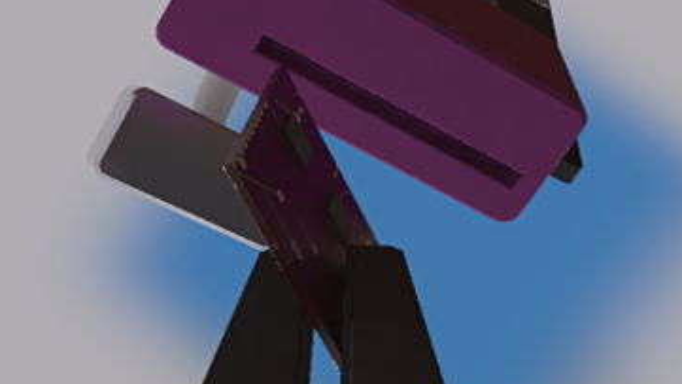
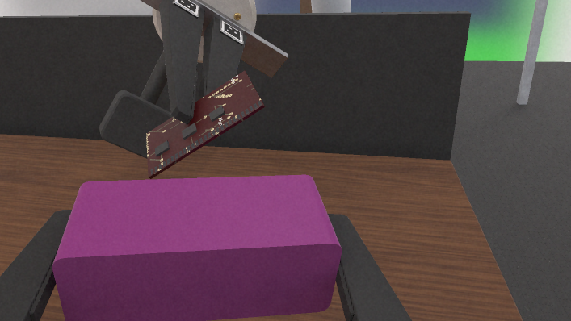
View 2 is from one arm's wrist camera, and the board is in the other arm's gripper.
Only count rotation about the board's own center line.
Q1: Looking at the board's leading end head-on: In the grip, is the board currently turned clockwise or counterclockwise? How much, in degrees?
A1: Clockwise, 26°
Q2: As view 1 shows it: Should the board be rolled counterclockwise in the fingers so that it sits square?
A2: No
